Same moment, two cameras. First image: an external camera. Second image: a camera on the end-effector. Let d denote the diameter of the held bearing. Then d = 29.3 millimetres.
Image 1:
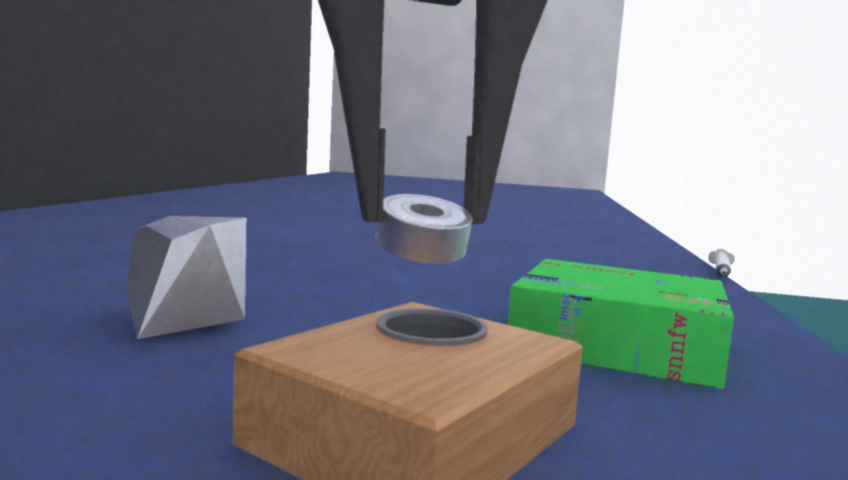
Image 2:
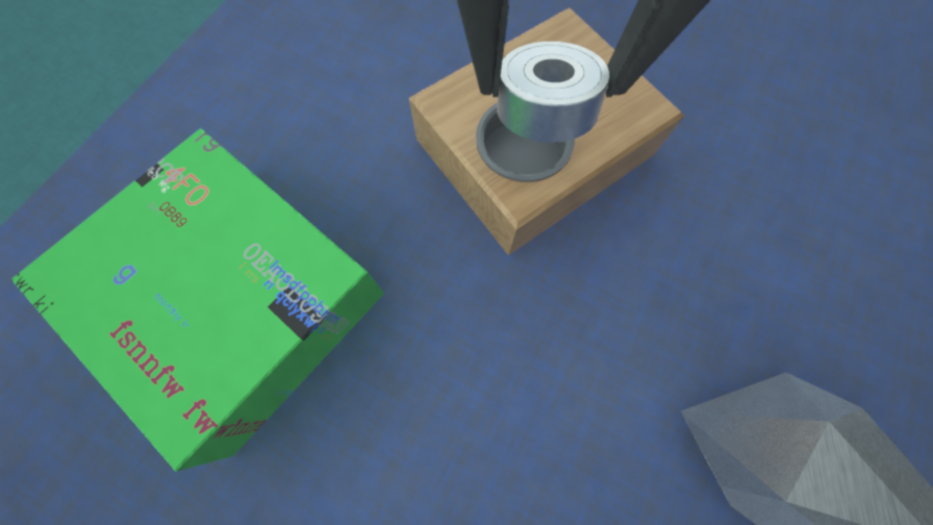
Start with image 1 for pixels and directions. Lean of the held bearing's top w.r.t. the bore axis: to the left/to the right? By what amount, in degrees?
right, 6.3°

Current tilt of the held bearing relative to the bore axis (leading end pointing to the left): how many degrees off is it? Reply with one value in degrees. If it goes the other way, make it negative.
6.3

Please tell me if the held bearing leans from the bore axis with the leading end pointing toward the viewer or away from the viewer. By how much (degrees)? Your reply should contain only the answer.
away, 12.9°

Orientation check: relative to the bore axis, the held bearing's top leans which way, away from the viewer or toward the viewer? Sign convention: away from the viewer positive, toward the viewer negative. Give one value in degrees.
-12.9

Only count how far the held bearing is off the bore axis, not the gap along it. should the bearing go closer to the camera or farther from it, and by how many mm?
closer to the camera, 6.7 mm

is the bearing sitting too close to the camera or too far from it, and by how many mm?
too far from the camera, 6.7 mm
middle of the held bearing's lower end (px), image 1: (420, 243)
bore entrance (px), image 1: (432, 322)
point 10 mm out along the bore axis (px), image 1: (434, 292)
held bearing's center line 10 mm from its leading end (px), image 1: (425, 214)
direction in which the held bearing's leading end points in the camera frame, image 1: [-0.16, 0.91, 0.37]
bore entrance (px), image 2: (525, 136)
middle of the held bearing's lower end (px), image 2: (547, 108)
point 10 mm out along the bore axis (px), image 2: (529, 117)
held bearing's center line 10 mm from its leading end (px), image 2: (552, 76)
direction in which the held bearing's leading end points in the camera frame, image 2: [0.03, 0.54, 0.84]
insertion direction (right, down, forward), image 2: [0.00, 0.32, 0.95]
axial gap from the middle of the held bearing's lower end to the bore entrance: 23.9 mm
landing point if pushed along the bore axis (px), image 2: (534, 155)
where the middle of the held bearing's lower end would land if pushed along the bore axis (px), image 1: (416, 316)

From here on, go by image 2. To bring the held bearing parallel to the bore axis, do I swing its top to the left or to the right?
right

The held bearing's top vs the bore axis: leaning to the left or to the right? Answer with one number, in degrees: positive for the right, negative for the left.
-5.2

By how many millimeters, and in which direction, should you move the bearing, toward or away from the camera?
7.0 mm away from the camera

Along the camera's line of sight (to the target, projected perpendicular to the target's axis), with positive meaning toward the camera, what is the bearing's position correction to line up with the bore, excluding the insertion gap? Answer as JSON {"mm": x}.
{"mm": -7.0}
